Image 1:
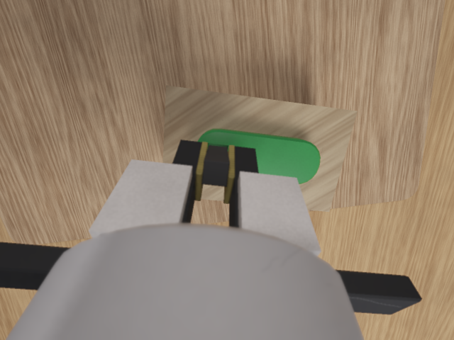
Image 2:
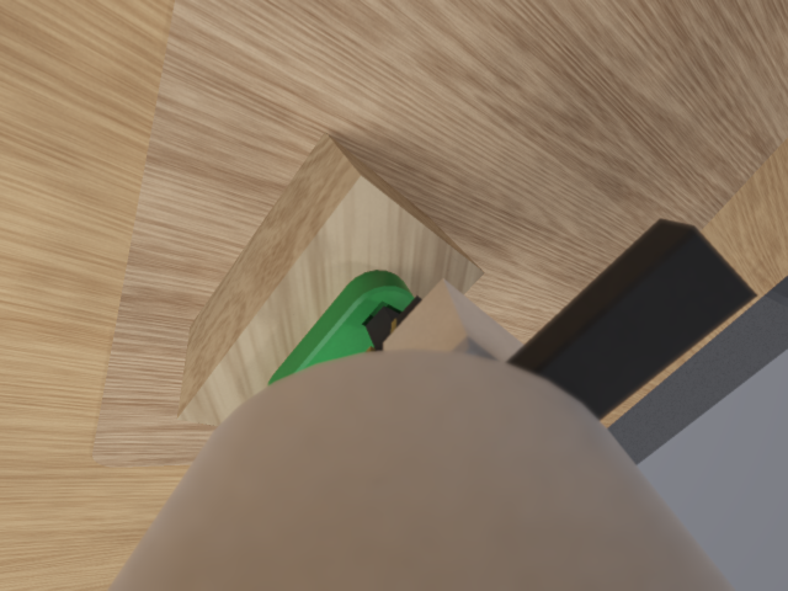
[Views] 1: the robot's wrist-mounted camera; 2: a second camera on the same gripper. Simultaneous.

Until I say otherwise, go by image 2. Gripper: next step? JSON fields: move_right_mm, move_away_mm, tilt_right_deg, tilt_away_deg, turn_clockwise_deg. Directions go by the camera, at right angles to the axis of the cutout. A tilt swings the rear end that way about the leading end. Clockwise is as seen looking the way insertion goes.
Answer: {"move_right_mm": 0.0, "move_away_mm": 0.1, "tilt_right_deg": 0, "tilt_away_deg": 0, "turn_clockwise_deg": 0}
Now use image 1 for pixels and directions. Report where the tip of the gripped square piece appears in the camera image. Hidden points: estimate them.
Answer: (216, 154)
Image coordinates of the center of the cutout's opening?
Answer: (217, 154)
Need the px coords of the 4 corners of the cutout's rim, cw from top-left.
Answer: (208, 143), (228, 145), (225, 165), (206, 162)
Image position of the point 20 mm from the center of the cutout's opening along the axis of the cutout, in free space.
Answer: (216, 163)
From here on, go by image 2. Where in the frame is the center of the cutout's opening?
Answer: (383, 318)
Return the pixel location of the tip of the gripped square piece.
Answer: (384, 320)
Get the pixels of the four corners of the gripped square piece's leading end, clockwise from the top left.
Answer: (383, 304), (403, 315), (385, 335), (364, 325)
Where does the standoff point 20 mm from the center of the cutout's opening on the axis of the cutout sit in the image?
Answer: (407, 365)
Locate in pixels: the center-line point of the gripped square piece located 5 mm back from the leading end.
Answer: (389, 331)
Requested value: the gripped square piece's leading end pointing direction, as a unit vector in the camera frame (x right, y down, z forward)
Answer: [-0.33, -0.57, 0.75]
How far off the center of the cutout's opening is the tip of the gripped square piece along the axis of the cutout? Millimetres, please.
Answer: 1 mm
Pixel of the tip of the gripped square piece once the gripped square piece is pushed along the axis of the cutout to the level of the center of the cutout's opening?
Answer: (383, 318)
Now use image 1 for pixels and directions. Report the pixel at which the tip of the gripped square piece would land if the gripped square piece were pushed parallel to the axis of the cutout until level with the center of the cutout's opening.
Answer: (217, 154)
